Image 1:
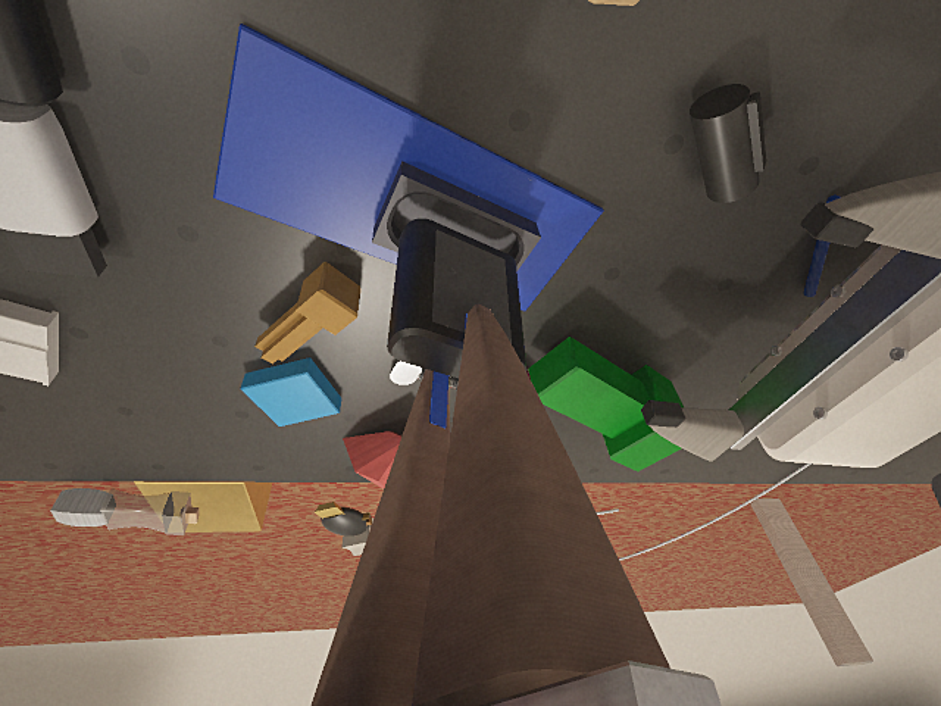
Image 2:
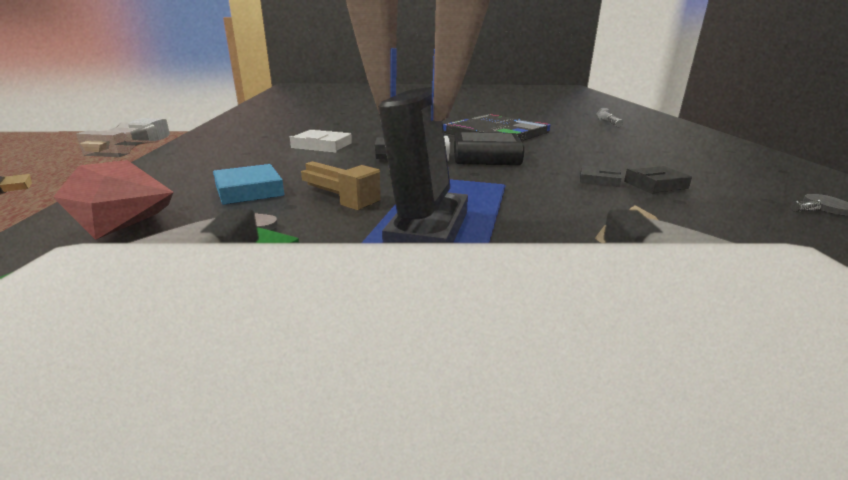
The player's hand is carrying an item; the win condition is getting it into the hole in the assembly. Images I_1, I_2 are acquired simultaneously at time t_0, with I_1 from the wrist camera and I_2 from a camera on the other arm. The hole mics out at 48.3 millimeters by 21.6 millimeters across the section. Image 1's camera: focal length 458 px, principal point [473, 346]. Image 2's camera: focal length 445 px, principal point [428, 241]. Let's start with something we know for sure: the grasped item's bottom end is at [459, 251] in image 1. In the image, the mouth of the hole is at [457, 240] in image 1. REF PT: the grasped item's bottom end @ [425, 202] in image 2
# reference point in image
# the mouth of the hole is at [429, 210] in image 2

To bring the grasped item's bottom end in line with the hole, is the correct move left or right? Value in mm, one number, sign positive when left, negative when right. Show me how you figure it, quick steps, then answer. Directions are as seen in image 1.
Leading end at [459, 251], hole at [457, 240]
Gap along the axis ≈ 4.3 mm
Pushed straight in, it lands at [458, 244]
Its miss has a component of 0.6 px right
Scale that way ≈ 2.76 px/mm
Offset = 0.6 / 2.76 = 0.2 mm
Answer: 0.2
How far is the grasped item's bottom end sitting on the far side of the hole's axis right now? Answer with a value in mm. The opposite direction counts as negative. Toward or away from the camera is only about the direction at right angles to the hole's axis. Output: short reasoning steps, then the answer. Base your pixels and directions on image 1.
Image 1: leading end at [459, 251], hole at [457, 240]
Image 2: leading end at [425, 202], hole at [429, 210]
Let g be the gap along the axis, d the offset away from image 1's camera, and s the offset to the right in image 1
s ≈ 0.2 mm
In image 1 it looks 3.9 mm out along the axis: 0.54 g + 0.84 d = 3.9
In image 2 it looks 3.6 mm out along the axis: 0.93 g - 0.12 d - 0.36 s = 3.6
Solving: g = 4.2 mm, d = 1.9 mm
Answer: 1.9
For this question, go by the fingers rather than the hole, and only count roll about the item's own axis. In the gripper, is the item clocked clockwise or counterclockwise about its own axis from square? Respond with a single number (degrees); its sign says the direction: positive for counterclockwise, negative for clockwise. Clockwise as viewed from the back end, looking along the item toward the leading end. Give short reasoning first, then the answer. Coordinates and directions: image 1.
Across its leading end, its midline runs from [407, 228] to [507, 271]
Square in the fingers, that would run from [408, 227] to [505, 272]
So it's rolled about 2° counterclockwise
Answer: 2
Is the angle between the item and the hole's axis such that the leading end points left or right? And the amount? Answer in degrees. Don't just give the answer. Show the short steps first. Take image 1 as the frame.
Leading end at [459, 251]
30 mm back along its center line: [459, 315]
If it were straight, that would be at [466, 306]
The difference has a component of 7.8 px left
At about 3.17 px/mm, that's 7.8 / 3.17 = 2.5 mm
Its back end leans asin(2.5 / 30) = 5° that way, so its leading end points right
Answer: 5° right
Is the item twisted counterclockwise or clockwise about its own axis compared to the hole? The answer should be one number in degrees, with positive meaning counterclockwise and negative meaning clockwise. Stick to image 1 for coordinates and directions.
-2
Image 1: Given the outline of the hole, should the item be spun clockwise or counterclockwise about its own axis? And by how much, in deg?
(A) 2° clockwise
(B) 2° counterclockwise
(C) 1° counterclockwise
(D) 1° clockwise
B
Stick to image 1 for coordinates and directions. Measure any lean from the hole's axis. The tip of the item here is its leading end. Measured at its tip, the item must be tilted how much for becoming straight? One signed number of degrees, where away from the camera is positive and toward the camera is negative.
+8°
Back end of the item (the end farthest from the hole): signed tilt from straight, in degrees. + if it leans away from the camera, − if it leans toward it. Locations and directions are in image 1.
8°
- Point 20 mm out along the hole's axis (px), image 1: [461, 273]
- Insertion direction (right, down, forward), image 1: [-0.09, -0.72, 0.69]
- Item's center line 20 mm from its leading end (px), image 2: [419, 160]
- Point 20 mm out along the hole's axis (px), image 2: [430, 169]
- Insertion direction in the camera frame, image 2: [-0.02, 0.90, 0.44]
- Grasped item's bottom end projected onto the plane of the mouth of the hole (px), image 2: [425, 211]
